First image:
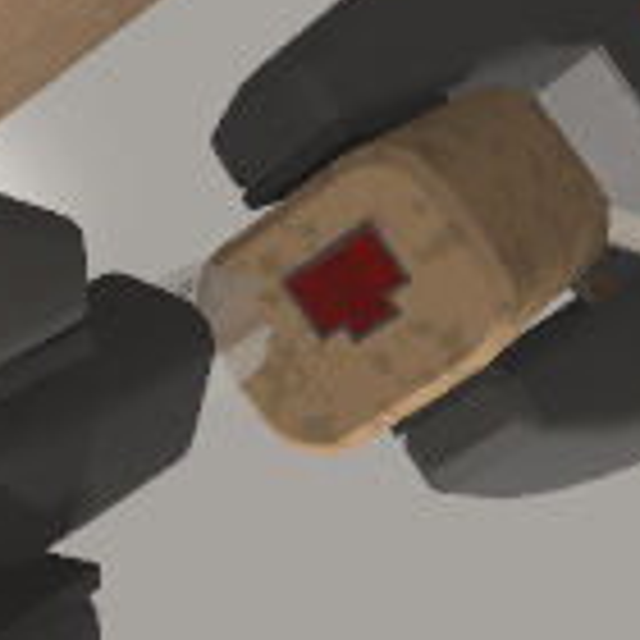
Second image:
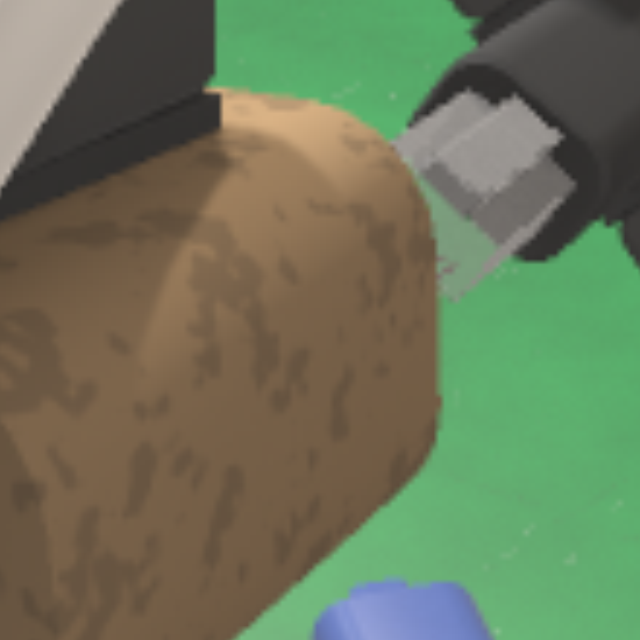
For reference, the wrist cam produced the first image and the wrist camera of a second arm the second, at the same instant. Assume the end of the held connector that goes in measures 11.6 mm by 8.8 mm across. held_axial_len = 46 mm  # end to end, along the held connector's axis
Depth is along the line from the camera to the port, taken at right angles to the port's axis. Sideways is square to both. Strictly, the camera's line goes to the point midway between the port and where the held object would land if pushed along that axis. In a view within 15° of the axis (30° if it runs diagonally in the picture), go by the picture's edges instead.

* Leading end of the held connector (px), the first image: [218, 323]
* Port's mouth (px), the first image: [345, 281]
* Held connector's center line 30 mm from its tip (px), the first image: [47, 420]
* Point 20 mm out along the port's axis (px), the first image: [264, 332]
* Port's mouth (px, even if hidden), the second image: [235, 314]
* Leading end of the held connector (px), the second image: [419, 224]
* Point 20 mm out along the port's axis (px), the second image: [380, 213]
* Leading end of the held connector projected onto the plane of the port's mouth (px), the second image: [237, 357]
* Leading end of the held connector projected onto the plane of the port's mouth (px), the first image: [328, 258]
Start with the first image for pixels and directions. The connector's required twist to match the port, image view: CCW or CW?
CW
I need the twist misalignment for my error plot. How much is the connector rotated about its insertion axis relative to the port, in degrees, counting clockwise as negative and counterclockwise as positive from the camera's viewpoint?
37°
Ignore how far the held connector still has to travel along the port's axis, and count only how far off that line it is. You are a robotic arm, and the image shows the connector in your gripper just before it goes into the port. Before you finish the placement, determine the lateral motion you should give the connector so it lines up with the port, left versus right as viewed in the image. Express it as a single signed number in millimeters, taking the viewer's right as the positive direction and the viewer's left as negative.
+2.0 mm
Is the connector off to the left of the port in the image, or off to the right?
It's off to the left.
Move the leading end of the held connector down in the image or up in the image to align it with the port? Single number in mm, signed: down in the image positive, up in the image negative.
+2.4
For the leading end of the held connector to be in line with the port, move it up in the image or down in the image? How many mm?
Down, 2.4 mm
